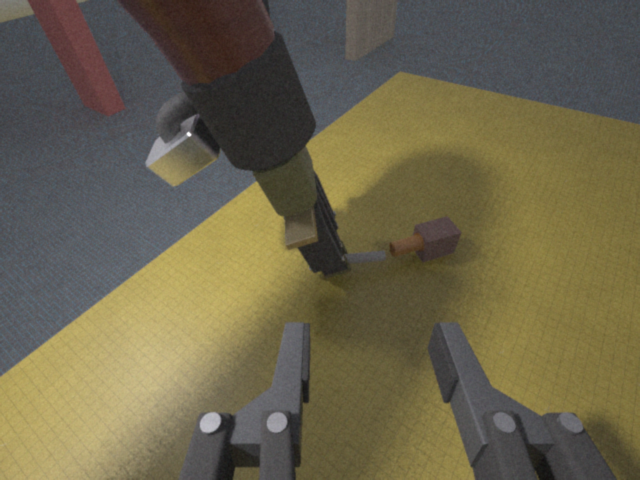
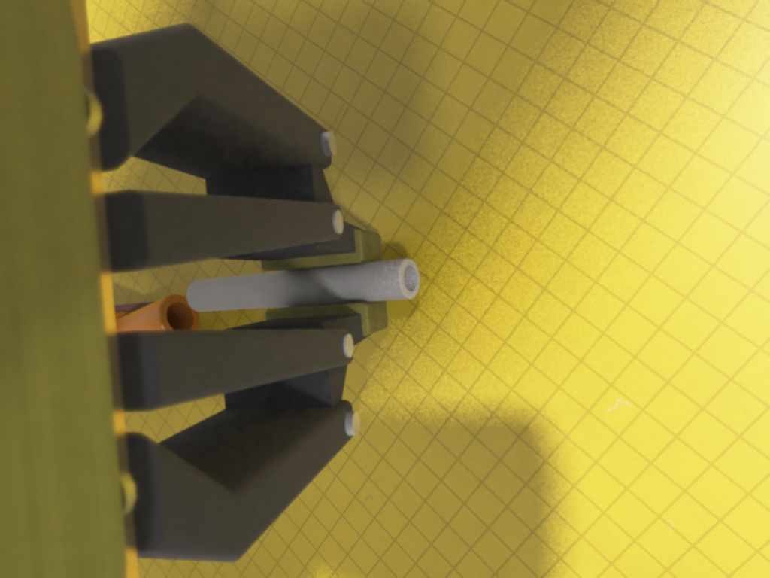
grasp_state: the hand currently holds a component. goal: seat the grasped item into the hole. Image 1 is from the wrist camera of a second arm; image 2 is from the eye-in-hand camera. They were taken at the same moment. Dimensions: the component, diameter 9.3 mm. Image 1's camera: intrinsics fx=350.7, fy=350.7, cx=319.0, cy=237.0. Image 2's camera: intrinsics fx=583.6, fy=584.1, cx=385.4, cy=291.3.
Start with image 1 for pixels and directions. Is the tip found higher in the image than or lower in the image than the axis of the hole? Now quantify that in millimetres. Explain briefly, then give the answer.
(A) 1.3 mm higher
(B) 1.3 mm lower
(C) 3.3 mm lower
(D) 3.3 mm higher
Tip at (384, 255), hole at (392, 249)
Gap along the axis ≈ 9.9 mm
Pushed straight in, it lands at (393, 252)
Its miss has a component of 3.5 px down in the image
Scale that way ≈ 1.06 px/mm
Offset = 3.5 / 1.06 = 3.3 mm
So: C

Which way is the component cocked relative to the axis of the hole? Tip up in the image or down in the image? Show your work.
Tip at (384, 255)
30 mm back along its center line: (352, 258)
If it were straight, that would be at (354, 264)
The difference has a component of 6.1 px up in the image
At about 1.09 px/mm, that's 6.1 / 1.09 = 5.6 mm
Its back end leans asin(5.6 / 30) = 11° that way, so its tip points down in the image
So: down

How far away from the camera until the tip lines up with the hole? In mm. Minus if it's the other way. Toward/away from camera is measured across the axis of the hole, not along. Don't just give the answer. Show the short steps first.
Image 1: tip at (384, 255), hole at (392, 249)
Image 2: tip at (199, 295), hole at (180, 317)
Let g be the gap along the axis, d the offset away from image 1's camera, and s the offset downward in image 1
s ≈ 3.3 mm
In image 1 it looks 8.5 mm out along the axis: 0.93 g + 0.37 d = 8.5
In image 2 it looks -3.6 mm across the axis (down is positive): 0.77 d - 0.64 s = -3.6
Solving: g = 9.9 mm, d = -1.9 mm
So: 1.9

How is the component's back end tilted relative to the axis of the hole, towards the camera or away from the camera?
away
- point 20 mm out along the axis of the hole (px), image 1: (372, 255)
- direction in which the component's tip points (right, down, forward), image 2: [-0.84, 0.06, 0.54]
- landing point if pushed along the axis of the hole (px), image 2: (178, 304)

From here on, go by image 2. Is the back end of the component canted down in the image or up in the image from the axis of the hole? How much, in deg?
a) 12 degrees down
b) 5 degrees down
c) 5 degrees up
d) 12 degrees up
a

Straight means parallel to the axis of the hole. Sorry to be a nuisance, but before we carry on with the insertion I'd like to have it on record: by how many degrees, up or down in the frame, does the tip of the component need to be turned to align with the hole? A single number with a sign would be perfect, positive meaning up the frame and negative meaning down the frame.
-12°
